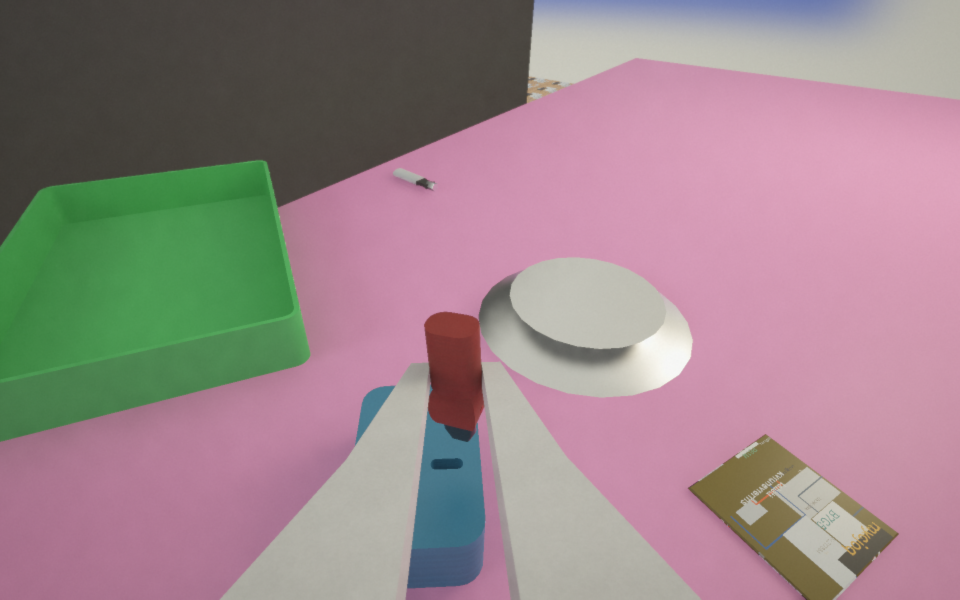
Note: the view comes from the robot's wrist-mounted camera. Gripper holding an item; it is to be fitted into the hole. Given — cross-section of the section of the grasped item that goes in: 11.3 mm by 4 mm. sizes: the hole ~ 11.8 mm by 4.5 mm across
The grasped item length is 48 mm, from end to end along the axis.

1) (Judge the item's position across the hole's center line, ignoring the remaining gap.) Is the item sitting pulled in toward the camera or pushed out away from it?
Pulled in toward the camera, 1 mm.
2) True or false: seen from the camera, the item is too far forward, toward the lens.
True
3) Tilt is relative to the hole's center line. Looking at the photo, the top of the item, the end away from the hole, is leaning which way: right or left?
left
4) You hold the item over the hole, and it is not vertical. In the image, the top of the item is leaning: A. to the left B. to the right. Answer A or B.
A
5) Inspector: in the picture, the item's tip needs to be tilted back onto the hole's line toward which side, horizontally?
Left
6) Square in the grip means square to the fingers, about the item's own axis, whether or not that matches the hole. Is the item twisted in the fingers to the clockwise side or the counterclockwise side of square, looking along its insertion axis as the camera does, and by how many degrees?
the clockwise side, 22 degrees
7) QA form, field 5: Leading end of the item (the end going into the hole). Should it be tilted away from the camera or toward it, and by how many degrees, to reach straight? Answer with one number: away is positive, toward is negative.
4°
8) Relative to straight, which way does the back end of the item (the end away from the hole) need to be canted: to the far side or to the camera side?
Camera side
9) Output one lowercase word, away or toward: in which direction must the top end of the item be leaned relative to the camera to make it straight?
toward
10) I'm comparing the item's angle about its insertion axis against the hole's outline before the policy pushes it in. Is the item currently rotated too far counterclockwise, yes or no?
No.
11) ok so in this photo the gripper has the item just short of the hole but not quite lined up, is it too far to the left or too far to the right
too far to the right
